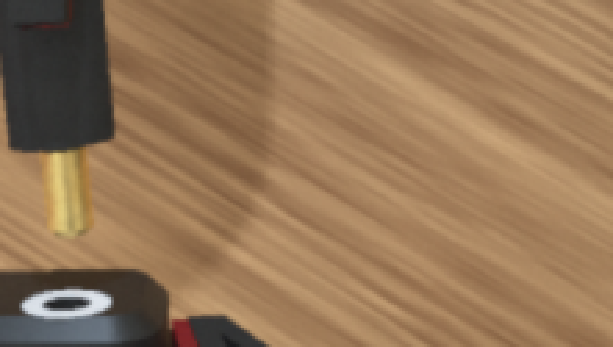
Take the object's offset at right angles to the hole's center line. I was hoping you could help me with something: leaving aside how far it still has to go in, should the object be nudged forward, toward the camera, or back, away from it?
forward
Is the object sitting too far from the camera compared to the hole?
Yes
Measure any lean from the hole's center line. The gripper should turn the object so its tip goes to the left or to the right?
So the tip goes to the left.
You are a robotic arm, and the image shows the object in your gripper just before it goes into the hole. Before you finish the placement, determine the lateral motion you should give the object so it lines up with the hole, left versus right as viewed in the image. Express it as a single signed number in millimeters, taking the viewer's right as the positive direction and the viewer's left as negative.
-1.1 mm
